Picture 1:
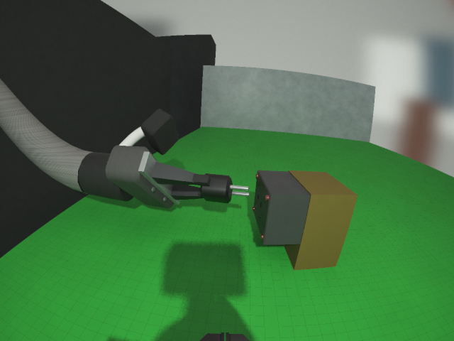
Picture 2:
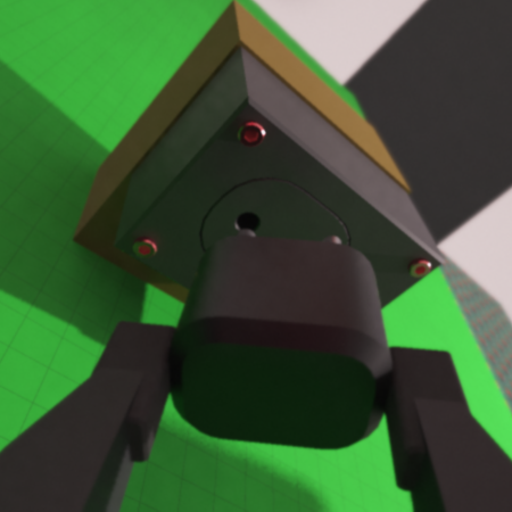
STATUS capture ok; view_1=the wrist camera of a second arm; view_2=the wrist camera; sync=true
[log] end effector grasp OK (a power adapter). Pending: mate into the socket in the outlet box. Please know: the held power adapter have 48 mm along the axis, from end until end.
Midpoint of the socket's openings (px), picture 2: (276, 242)
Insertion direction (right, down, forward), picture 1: [1.00, 0.04, 0.04]
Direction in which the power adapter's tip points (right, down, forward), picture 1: [0.98, 0.09, -0.16]
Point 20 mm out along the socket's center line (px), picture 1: (239, 200)
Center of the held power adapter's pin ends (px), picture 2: (288, 239)
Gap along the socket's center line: 11 mm
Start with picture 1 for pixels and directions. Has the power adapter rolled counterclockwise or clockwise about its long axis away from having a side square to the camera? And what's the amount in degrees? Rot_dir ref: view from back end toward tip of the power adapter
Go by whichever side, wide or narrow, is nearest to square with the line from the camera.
Counterclockwise, 18 degrees
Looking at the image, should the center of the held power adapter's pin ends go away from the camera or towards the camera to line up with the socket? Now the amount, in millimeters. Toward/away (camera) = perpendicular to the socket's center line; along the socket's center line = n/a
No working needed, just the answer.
Towards, 1 mm
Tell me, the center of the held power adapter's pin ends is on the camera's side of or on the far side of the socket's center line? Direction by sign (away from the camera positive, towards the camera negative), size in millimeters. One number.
1
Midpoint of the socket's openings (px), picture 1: (259, 200)
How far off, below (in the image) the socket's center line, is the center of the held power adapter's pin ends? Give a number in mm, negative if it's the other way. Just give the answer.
-9
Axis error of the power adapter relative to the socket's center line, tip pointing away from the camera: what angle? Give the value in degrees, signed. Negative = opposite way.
-11
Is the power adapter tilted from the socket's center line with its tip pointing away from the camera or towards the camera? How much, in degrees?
Towards, 11 degrees
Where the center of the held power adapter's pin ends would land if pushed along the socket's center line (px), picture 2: (283, 213)
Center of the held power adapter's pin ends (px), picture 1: (249, 191)
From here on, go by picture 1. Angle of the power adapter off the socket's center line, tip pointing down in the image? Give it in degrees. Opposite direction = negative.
4
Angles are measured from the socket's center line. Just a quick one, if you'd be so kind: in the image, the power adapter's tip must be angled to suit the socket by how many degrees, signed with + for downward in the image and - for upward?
-4°
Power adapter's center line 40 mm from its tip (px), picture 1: (210, 188)
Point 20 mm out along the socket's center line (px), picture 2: (285, 297)
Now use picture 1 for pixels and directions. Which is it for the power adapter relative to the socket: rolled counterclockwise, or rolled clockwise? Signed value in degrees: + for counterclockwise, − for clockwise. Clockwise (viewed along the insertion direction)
40
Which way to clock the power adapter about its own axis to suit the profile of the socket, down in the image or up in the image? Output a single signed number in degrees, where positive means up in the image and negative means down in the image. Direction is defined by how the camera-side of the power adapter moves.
-40
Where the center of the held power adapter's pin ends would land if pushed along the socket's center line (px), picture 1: (259, 192)
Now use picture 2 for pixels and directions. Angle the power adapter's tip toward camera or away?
toward
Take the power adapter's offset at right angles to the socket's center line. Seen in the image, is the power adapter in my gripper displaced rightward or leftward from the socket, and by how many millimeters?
Rightward, 3 mm
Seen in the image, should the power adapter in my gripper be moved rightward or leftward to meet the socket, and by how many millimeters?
Leftward, 3 mm
